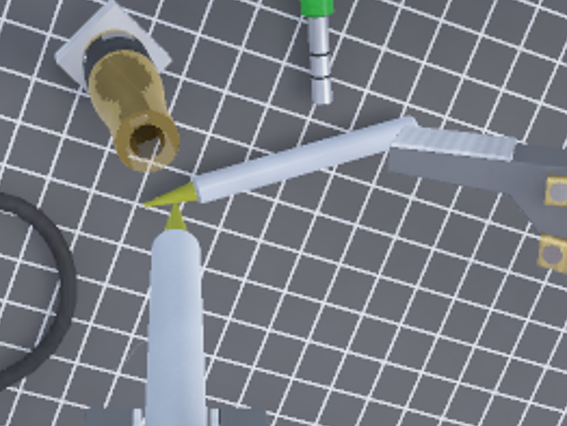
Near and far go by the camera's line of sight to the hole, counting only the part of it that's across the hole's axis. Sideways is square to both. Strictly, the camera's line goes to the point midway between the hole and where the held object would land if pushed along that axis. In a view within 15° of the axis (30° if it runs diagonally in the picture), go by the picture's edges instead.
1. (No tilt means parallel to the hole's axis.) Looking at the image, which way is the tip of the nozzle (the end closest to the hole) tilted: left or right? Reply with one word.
right
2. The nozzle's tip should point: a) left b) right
a
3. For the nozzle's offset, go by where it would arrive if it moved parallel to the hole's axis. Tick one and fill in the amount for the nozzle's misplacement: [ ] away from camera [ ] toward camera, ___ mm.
Away from camera, 2 mm
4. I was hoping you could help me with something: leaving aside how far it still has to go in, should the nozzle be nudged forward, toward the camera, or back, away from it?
forward
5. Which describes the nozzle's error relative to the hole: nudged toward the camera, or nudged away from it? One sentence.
It's nudged away from the camera.
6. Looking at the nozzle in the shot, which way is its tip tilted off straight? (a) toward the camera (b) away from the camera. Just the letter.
a
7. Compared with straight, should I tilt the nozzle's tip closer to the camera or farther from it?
Farther from the camera.
